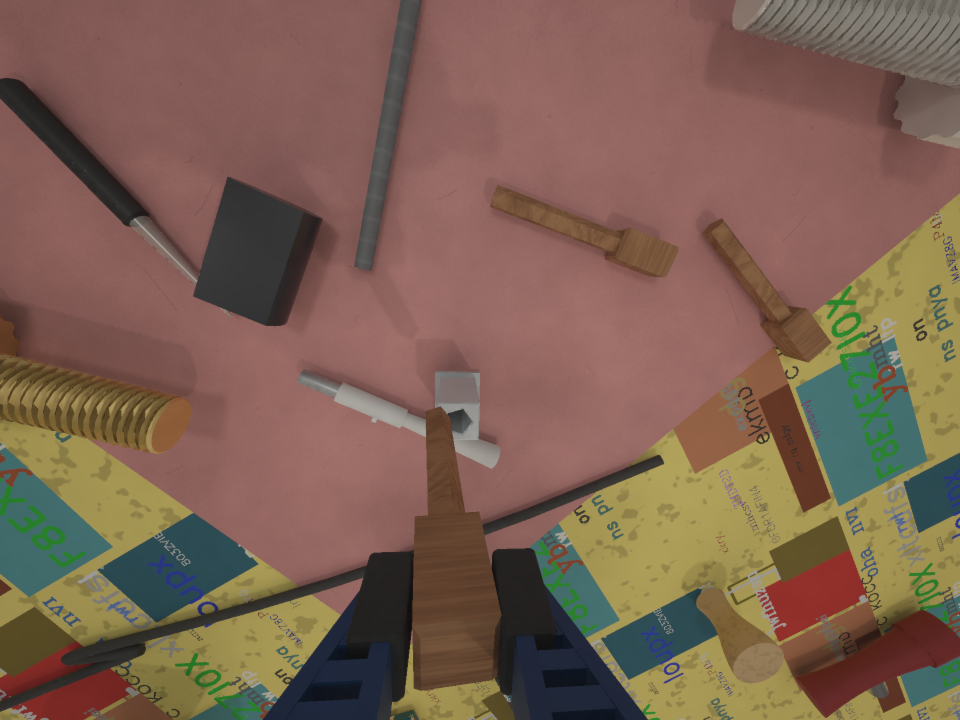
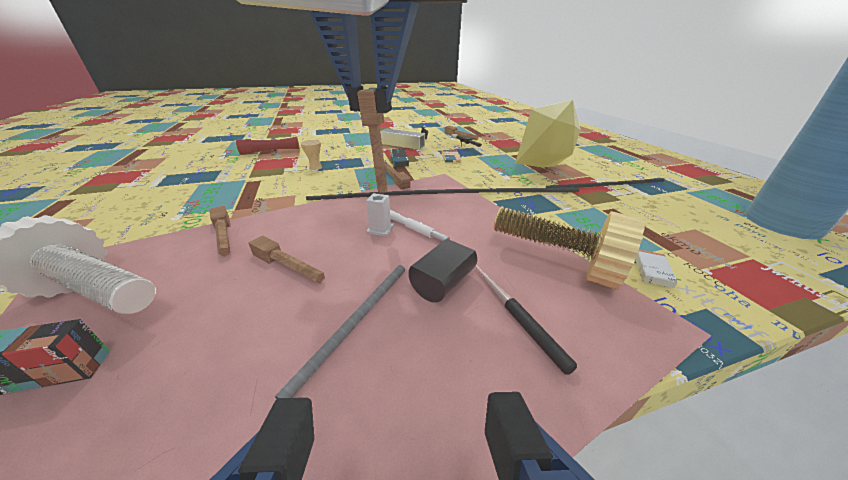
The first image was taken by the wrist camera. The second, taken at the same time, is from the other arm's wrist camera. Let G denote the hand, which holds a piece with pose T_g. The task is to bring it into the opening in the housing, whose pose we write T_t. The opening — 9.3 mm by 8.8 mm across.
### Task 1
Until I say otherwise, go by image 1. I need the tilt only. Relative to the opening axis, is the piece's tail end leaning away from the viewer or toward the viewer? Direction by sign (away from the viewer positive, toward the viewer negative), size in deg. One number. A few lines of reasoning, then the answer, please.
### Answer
Leading end at (436, 417)
50 mm back along its center line: (447, 542)
If it were straight, that would be at (424, 531)
The difference has a component of 12.1 px away from the viewer
At about 4.67 px/mm, that's 12.1 / 4.67 = 2.6 mm
Its tail end leans asin(2.6 / 50) = 3° that way, so its leading end points toward the viewer
=> 3
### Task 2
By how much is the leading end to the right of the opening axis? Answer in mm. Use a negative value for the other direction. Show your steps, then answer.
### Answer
Leading end at (436, 417), opening at (458, 422)
Gap along the axis ≈ 9.2 mm
Pushed straight in, it lands at (437, 406)
Its miss has a component of 21.1 px to the left
Scale that way ≈ 2.98 px/mm
Offset = 21.1 / 2.98 = 7.1 mm
=> -7.1
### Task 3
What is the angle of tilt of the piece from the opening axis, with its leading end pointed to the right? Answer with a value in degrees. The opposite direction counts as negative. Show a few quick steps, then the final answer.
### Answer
Leading end at (436, 417)
50 mm back along its center line: (447, 542)
If it were straight, that would be at (424, 531)
The difference has a component of 23.0 px to the right
At about 5.54 px/mm, that's 23.0 / 5.54 = 4.2 mm
Its tail end leans asin(4.2 / 50) = 5° that way, so its leading end points to the left
=> -5
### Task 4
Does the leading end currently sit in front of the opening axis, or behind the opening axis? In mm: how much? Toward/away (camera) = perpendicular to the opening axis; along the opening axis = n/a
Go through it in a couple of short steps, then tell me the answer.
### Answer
Image 1: leading end at (436, 417), opening at (458, 422)
Image 2: leading end at (382, 191), opening at (377, 197)
Let g be the gap along the axis, d the offset away from image 1's camera, and s the offset to the right in image 1
s ≈ -7.1 mm
In image 1 it looks -1.6 mm out along the axis: 0.41 g + 0.91 d + 0.06 s = -1.6
In image 2 it looks 4.8 mm out along the axis: 0.9 g + 0.39 d + 0.19 s = 4.8
Solving: g = 9.2 mm, d = -5.4 mm
=> In front, 5.4 mm
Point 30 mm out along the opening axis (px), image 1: (459, 470)
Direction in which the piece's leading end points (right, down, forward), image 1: [-0.15, -0.30, 0.94]
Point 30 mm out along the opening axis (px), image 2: (374, 161)
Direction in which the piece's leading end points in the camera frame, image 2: [0.06, 0.86, 0.50]
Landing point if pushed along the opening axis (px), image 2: (383, 201)
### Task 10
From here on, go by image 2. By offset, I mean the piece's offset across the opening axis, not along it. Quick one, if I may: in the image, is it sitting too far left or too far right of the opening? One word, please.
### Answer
right
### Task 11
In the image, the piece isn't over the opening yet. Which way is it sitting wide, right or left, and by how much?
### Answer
Right, 4.1 mm
